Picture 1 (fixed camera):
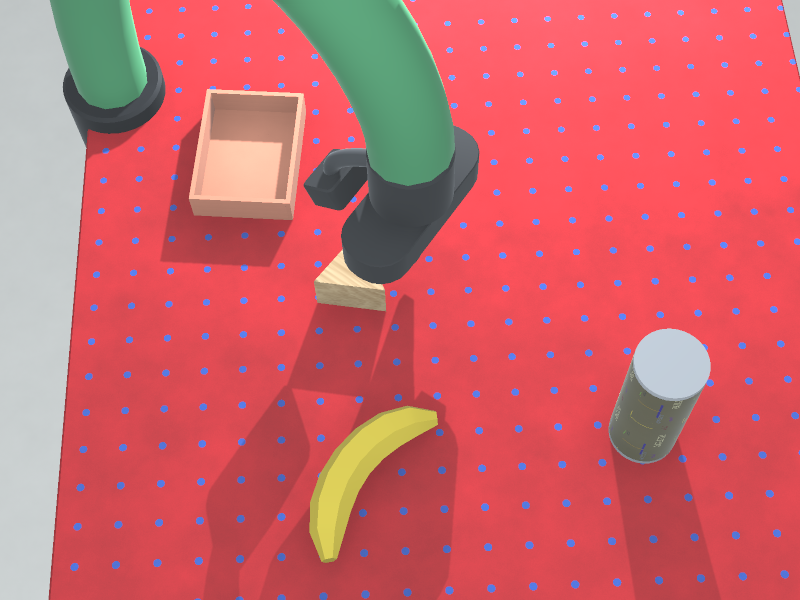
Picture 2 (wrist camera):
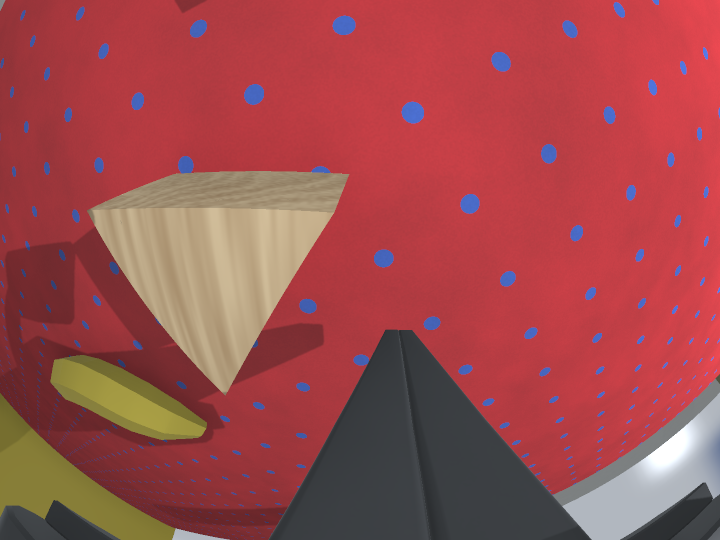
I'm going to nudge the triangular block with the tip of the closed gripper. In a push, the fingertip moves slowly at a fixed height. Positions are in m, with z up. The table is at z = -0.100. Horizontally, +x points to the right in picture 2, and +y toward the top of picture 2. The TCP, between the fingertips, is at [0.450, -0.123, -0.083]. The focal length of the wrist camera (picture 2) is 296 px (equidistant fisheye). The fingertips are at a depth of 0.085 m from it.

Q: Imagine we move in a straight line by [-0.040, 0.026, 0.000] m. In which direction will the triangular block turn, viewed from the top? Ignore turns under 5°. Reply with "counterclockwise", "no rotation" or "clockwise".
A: no rotation

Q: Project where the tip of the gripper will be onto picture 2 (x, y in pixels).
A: [248, 257]

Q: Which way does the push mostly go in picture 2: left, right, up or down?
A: left

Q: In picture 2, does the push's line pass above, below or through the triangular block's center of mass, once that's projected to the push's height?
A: Through it
